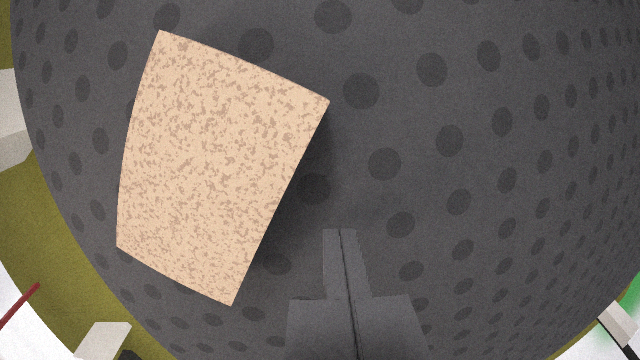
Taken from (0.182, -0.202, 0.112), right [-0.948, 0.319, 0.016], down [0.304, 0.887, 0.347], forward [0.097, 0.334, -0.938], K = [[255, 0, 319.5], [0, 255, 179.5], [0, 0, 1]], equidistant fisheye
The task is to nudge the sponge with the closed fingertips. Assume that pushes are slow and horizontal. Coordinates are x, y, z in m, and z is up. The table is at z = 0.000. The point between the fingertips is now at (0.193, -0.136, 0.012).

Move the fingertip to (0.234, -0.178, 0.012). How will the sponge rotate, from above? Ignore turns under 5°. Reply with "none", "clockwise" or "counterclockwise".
none

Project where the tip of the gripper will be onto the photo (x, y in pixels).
(220, 185)

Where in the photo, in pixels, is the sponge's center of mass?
(202, 178)

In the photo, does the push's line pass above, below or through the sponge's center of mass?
Through it

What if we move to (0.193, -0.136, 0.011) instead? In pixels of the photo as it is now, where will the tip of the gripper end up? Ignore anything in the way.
(338, 237)

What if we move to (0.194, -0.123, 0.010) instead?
(343, 257)

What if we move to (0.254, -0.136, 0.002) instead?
(231, 255)
